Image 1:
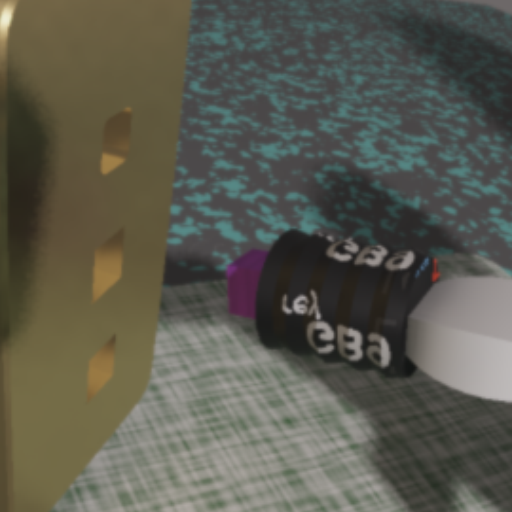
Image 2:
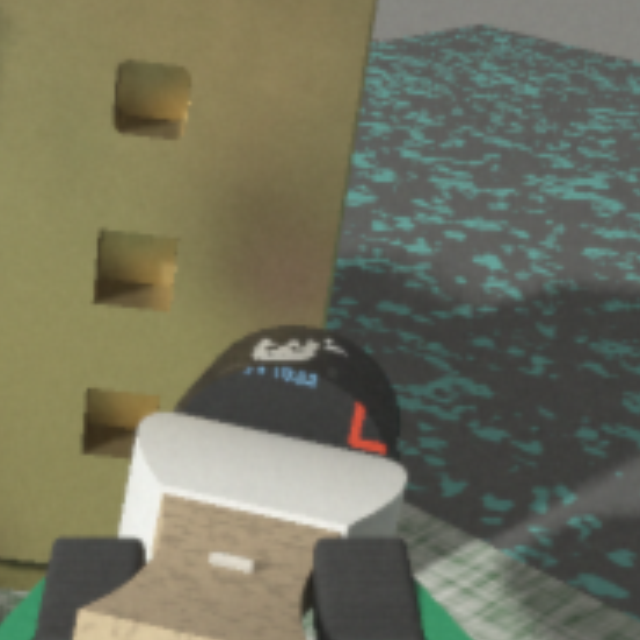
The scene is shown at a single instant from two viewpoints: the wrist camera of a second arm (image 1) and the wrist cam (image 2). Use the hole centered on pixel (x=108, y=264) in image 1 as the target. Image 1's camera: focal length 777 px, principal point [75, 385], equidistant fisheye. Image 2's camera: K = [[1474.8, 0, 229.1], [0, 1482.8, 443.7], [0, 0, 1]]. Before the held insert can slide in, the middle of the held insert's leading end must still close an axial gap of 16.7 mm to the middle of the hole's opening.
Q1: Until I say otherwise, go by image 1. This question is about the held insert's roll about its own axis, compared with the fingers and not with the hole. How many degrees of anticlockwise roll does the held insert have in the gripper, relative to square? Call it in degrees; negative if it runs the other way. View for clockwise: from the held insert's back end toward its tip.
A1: -11.0

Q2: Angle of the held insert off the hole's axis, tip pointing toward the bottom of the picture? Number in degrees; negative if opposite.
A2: 6.7

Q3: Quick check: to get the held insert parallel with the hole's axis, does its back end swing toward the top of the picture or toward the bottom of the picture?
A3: Down

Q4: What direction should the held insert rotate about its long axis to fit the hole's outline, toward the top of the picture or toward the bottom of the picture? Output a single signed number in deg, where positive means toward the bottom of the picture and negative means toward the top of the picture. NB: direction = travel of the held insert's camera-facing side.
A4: 3.2

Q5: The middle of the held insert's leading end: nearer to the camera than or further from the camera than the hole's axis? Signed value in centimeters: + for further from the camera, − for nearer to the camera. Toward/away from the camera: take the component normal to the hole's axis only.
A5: 2.40

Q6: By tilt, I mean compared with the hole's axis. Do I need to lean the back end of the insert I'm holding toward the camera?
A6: No.

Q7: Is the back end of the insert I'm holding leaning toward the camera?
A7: Yes.

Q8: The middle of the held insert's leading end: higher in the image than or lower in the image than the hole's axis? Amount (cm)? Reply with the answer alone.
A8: Higher, 0.46 cm

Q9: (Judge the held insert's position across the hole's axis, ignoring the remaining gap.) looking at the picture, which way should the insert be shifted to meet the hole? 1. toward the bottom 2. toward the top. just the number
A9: 1
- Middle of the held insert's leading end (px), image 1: [239, 280]
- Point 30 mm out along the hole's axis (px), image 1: [277, 321]
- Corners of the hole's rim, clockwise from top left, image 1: [95, 250], [124, 225], [120, 276], [92, 303]
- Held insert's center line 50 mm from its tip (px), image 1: [498, 334]
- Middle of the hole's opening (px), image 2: [135, 271]
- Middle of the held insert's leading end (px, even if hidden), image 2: [303, 406]
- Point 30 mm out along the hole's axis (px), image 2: [120, 362]
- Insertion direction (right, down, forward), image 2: [0.00, -0.44, 0.90]
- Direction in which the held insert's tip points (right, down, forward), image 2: [0.12, -0.20, 0.97]
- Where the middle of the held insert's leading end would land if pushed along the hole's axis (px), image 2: [297, 353]
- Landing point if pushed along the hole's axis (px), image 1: [160, 254]
